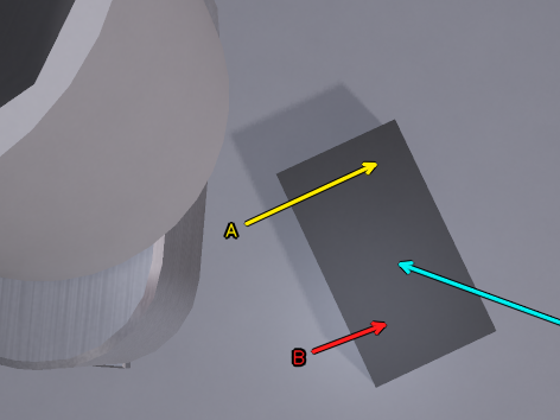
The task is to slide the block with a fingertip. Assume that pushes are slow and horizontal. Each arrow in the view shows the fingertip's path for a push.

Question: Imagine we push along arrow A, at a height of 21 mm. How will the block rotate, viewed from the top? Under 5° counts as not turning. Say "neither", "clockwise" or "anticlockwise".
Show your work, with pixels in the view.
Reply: The push goes from (246, 223) to (374, 164).
In the view, it goes mostly right.
The center of mass is at (384, 255).
The push's line passes above the center of mass.
Pushing right, above the center of mass, turns it clockwise.
Answer: clockwise
